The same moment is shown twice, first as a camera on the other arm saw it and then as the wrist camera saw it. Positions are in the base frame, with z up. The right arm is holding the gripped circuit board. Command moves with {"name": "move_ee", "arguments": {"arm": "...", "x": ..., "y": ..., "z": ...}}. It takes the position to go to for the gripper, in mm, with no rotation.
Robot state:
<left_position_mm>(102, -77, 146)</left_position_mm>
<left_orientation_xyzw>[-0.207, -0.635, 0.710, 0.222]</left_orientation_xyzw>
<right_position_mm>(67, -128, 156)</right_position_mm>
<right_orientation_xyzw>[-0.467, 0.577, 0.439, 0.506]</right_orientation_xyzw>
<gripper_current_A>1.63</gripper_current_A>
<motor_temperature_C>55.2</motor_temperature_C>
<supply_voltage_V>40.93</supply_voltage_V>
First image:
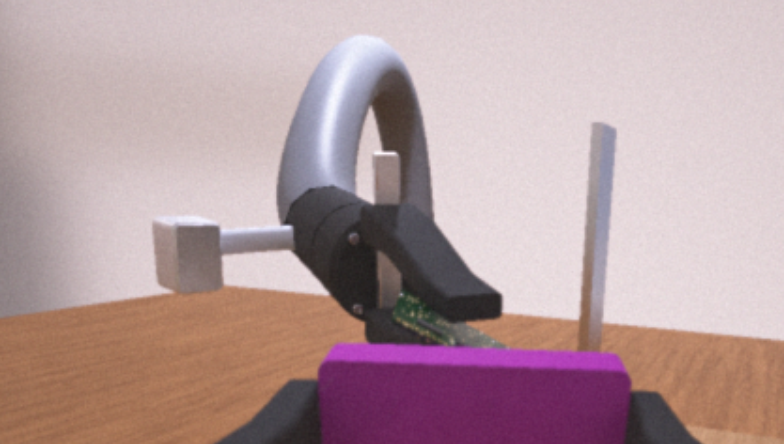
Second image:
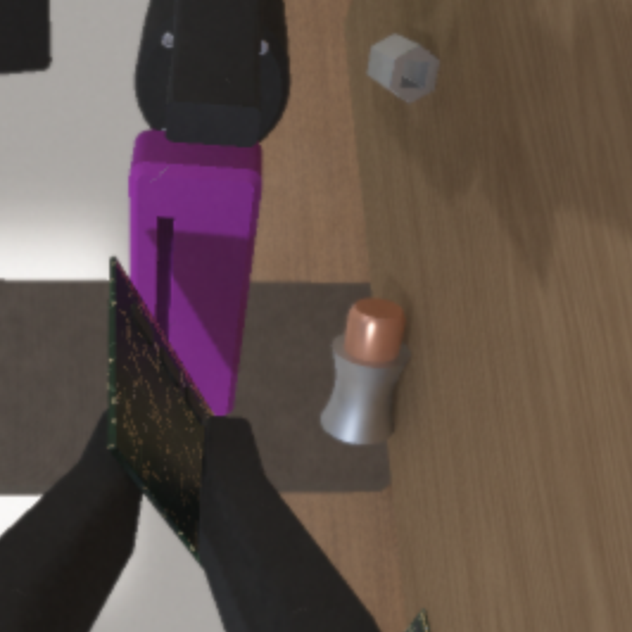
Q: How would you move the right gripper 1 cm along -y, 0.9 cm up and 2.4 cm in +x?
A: {"name": "move_ee", "arguments": {"arm": "right", "x": 91, "y": -138, "z": 165}}
